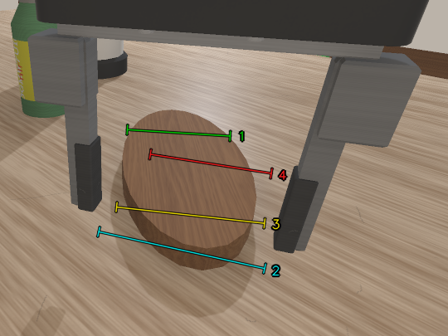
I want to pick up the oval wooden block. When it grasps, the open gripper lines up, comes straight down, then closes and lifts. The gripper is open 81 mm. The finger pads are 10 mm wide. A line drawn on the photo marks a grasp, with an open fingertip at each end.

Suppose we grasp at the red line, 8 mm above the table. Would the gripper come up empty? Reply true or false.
true
